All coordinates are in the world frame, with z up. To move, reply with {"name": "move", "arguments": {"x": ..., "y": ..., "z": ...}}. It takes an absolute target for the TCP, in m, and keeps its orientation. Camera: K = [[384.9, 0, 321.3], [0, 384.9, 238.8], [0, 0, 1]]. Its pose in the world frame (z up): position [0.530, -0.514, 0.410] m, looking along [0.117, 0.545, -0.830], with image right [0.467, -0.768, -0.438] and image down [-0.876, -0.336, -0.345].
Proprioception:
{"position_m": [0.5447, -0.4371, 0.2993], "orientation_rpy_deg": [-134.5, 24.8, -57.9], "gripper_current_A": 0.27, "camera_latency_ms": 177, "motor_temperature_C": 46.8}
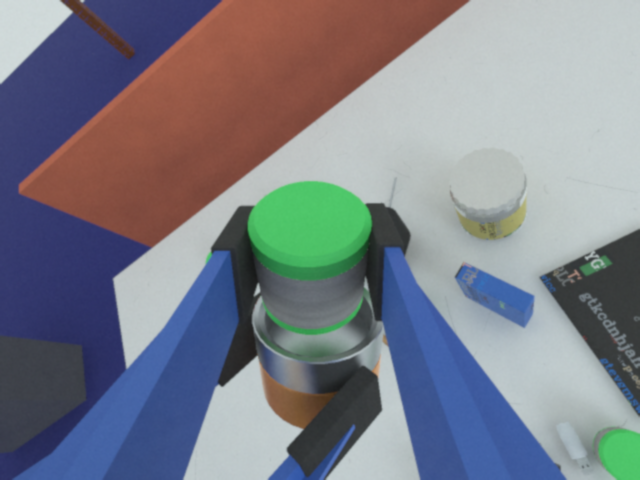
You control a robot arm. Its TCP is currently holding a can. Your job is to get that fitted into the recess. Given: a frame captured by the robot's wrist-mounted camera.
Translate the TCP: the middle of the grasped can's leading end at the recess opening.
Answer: {"name": "move", "arguments": {"x": 0.5404, "y": -0.4407, "z": 0.2962}}
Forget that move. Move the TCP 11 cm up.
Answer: {"name": "move", "arguments": {"x": 0.5447, "y": -0.4371, "z": 0.4093}}
